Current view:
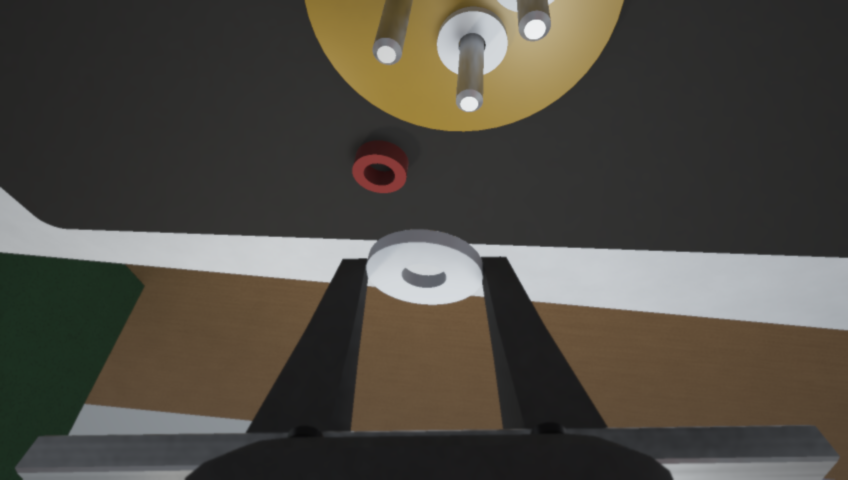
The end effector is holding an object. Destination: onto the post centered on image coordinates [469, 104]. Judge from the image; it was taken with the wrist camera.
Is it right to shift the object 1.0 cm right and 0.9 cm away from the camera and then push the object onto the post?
Yes. It's already straight, so go ahead.
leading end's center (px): (425, 263)
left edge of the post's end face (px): (460, 103)
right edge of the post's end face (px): (477, 104)
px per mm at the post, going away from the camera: 2.1
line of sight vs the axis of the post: 37°
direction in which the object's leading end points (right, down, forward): [0.09, -0.81, 0.59]
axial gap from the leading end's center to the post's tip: 8.2 cm
